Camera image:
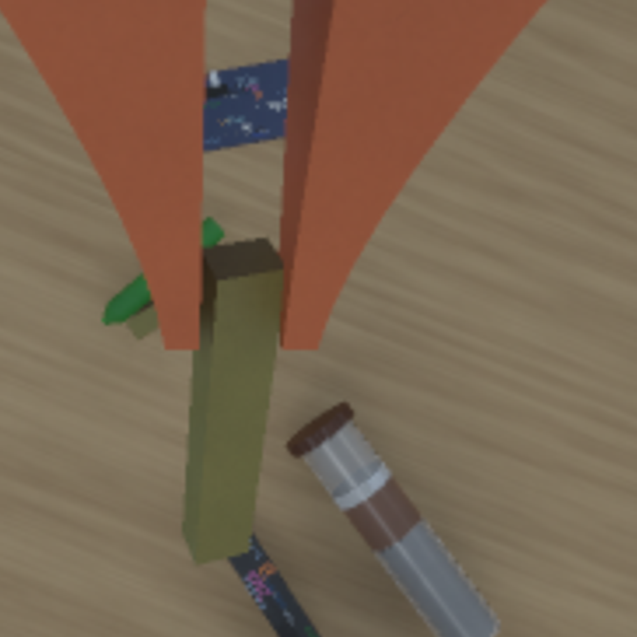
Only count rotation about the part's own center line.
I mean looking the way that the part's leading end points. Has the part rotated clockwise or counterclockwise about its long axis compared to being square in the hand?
Counterclockwise

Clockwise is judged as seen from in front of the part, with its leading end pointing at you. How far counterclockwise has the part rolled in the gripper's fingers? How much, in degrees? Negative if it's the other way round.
-18
